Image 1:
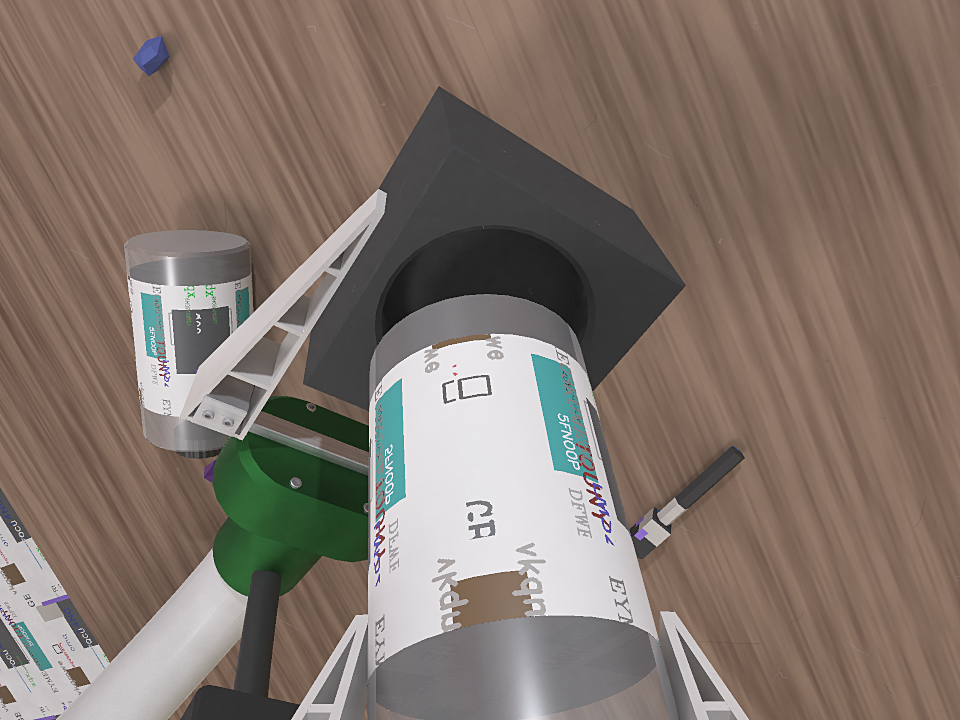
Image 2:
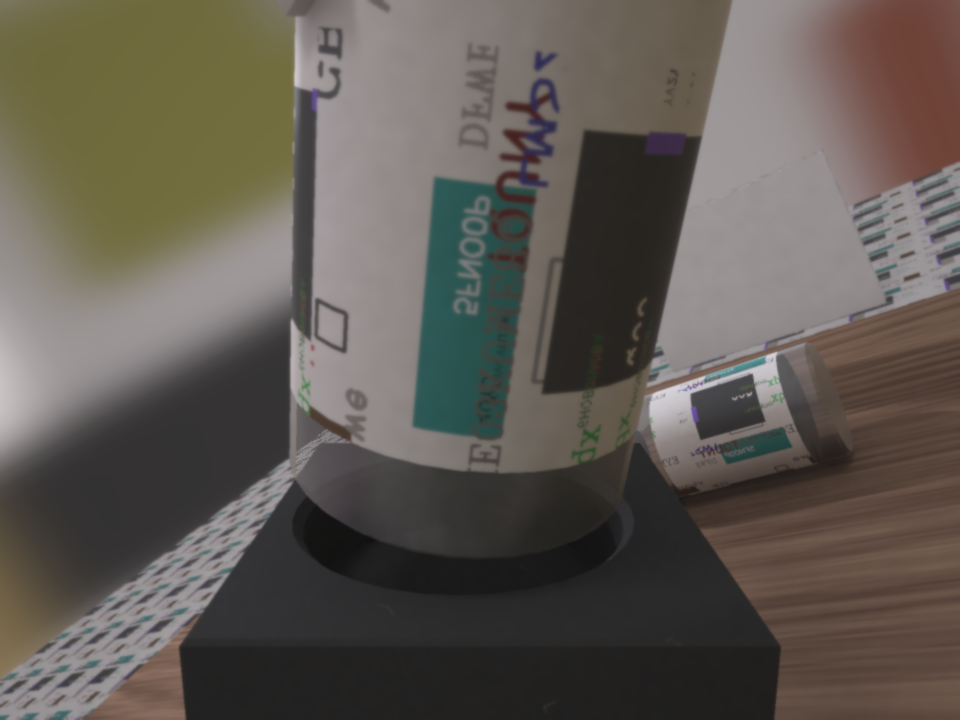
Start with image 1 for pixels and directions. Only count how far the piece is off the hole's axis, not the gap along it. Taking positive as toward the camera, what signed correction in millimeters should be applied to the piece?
+5 mm
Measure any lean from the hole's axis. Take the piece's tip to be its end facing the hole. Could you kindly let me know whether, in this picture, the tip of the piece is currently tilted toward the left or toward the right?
The tip is tilted toward the right.
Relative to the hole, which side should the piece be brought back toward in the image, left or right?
Right
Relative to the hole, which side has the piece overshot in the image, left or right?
Left
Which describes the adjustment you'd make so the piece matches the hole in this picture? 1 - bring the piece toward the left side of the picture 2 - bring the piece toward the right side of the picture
2
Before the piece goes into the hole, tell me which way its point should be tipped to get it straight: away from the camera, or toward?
Away
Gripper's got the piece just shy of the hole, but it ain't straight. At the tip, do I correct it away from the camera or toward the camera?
Away
